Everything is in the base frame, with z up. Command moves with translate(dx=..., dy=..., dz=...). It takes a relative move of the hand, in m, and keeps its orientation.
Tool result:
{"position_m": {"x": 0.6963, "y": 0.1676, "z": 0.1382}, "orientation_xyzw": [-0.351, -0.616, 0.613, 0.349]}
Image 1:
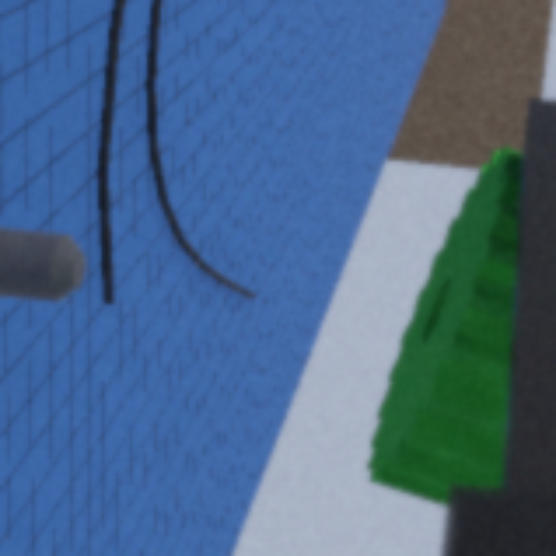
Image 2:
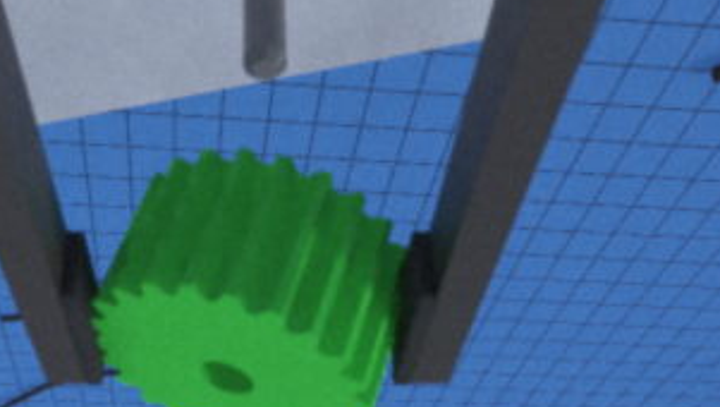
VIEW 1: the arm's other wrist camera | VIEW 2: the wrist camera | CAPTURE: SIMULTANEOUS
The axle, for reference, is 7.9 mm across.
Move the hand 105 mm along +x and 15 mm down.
translate(dx=0.1050, dy=0.0000, dz=-0.0150)
